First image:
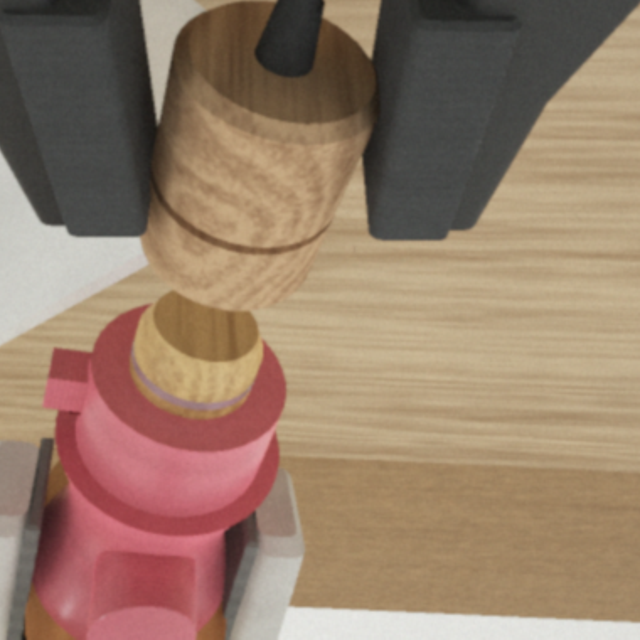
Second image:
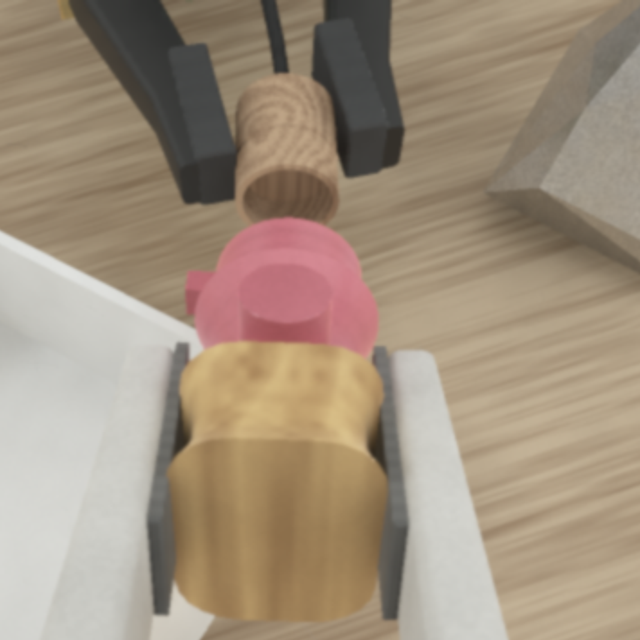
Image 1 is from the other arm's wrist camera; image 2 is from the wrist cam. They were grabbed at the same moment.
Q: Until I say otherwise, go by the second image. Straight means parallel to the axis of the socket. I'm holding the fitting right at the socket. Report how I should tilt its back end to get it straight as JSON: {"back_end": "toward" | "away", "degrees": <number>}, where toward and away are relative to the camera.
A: {"back_end": "away", "degrees": 14}
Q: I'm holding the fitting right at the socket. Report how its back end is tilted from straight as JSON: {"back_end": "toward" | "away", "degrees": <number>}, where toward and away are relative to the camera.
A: {"back_end": "toward", "degrees": 14}
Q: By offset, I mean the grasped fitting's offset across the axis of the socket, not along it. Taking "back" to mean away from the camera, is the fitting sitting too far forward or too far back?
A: too far forward
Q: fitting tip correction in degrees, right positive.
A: -3
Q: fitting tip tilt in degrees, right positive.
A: 3
